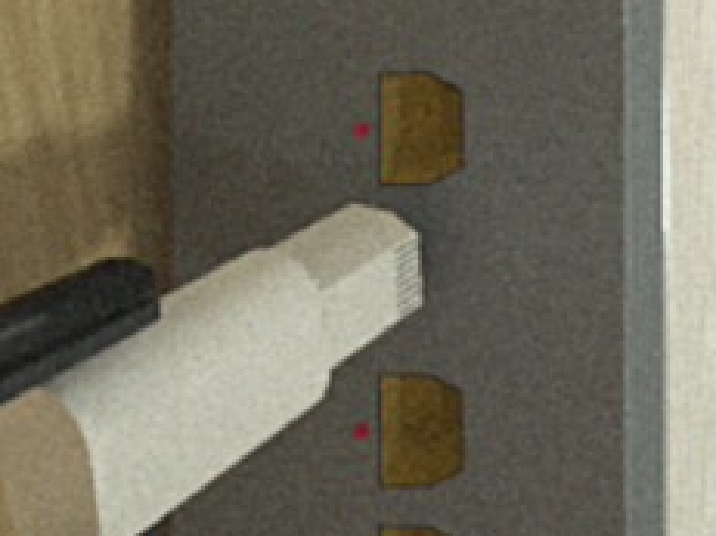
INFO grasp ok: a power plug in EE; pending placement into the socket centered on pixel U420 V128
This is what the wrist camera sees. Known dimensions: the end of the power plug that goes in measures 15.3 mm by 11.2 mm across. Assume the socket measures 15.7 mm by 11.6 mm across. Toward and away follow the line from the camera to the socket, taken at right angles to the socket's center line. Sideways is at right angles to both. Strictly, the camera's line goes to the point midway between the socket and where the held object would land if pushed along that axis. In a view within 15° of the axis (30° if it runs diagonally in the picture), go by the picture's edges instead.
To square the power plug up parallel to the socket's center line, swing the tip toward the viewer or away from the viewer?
away
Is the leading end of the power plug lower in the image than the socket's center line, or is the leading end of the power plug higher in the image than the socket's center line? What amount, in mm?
lower, 14.3 mm
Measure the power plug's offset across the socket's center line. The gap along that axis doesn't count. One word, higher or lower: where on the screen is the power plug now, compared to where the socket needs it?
lower
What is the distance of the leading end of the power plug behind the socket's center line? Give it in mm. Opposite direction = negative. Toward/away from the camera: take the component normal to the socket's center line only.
10.0
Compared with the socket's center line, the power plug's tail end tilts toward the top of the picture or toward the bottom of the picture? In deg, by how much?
down, 1°
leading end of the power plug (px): [388, 259]
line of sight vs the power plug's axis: 55°
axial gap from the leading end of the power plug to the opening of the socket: 4.2 mm
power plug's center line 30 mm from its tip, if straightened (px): [213, 373]
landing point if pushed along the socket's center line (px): [406, 248]
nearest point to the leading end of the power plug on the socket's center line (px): [403, 136]
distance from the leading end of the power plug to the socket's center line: 17.5 mm
